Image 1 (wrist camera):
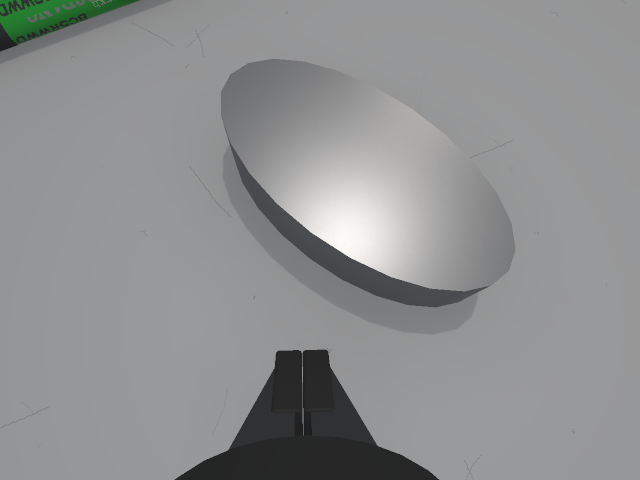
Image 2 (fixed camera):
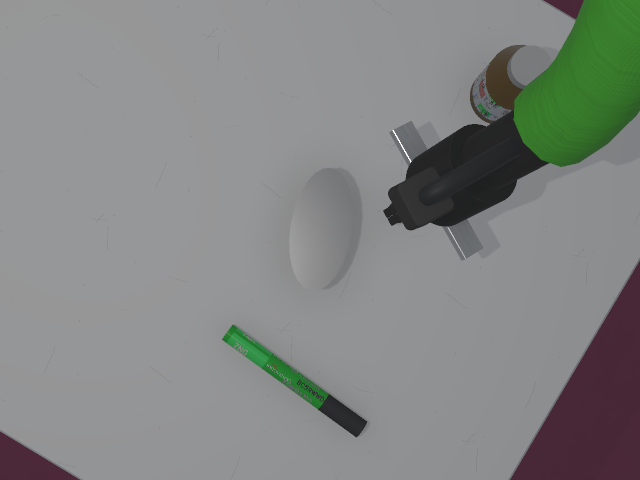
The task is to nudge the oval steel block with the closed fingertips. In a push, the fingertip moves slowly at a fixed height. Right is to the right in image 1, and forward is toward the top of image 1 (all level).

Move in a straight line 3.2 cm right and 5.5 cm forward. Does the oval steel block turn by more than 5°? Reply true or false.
true
